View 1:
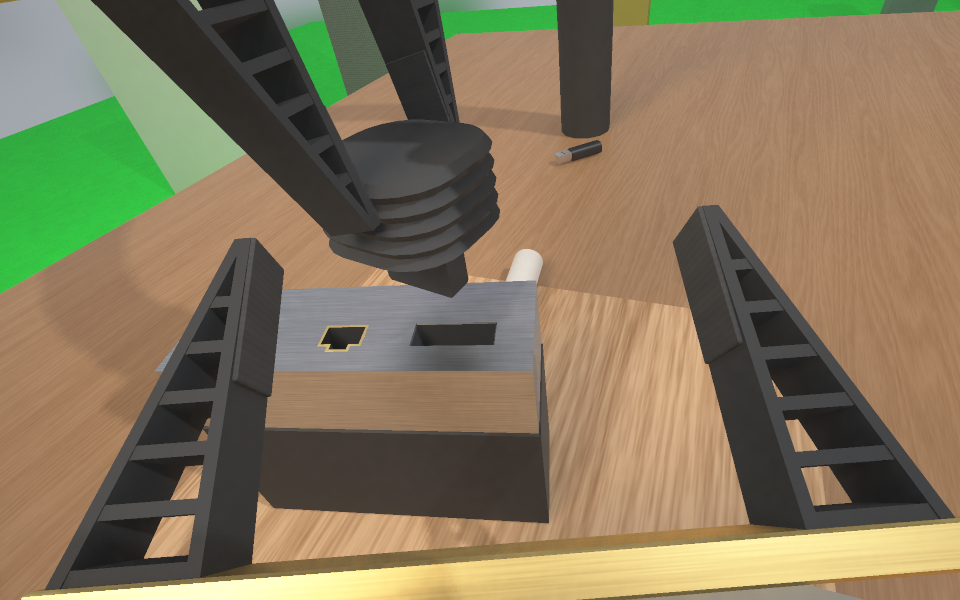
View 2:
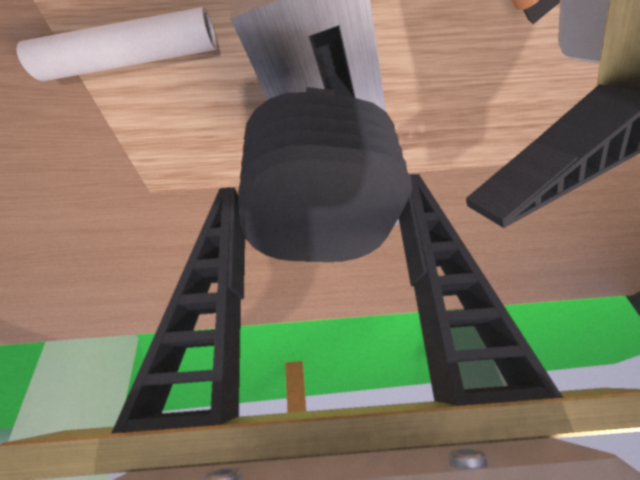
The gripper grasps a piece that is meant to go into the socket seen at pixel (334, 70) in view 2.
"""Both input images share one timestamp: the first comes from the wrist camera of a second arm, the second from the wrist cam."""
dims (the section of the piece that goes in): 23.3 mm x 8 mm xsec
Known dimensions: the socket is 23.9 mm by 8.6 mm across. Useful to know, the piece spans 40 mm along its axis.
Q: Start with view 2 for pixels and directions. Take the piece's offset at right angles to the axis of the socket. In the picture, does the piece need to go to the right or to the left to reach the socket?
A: It needs to go to the right.
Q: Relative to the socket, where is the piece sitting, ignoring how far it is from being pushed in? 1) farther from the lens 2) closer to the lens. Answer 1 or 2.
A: 1
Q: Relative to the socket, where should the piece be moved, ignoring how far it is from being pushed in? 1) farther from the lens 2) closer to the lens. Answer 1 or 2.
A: 2
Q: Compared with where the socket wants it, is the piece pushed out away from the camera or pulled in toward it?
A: Pushed out
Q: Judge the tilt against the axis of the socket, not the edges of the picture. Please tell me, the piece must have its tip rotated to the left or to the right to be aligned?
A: To the left.
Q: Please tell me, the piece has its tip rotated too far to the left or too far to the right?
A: Too far to the right.
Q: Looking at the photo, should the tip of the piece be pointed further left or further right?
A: It should be pointed further left.
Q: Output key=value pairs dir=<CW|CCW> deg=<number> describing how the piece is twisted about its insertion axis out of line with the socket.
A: dir=CW deg=26
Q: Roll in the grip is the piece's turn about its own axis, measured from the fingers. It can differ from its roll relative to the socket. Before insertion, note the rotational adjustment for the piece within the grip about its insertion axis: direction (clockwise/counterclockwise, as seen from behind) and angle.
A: Counterclockwise, 11°
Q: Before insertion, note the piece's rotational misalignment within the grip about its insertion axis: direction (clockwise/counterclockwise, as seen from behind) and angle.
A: Clockwise, 11°
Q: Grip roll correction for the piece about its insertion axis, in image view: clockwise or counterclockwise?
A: counterclockwise
